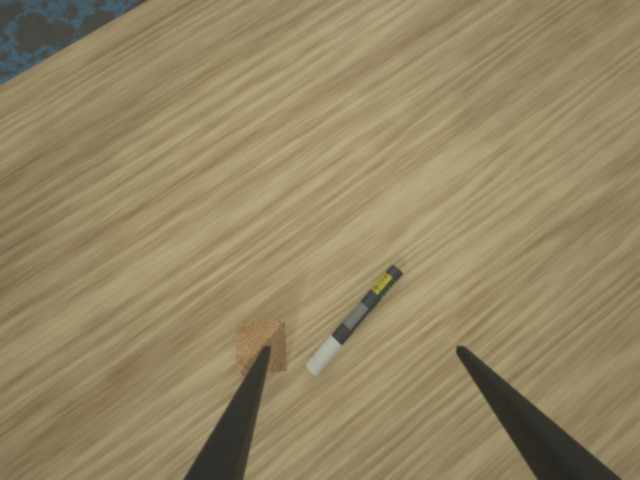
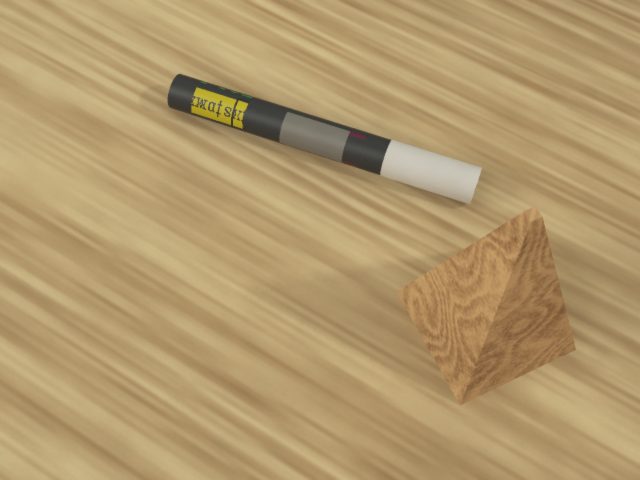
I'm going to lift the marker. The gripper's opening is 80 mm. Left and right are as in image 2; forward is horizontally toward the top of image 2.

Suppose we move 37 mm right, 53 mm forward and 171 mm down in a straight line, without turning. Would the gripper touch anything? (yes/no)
no
